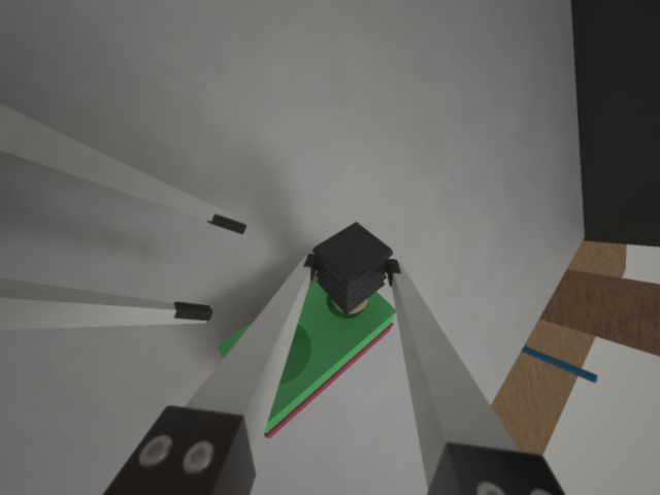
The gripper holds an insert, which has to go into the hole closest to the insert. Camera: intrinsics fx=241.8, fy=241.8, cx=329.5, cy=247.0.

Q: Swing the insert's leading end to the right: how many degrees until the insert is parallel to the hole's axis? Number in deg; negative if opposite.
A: -2
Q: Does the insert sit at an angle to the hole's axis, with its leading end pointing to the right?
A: yes
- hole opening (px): (345, 299)
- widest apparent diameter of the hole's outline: 39 px
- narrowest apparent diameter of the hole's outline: 35 px
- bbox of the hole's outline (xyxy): [326, 282, 365, 318]
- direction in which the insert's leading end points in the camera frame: [0.03, 0.65, 0.76]
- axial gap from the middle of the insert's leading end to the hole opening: 3 mm
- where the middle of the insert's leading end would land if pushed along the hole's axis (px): (349, 300)
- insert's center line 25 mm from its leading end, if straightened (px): (352, 277)
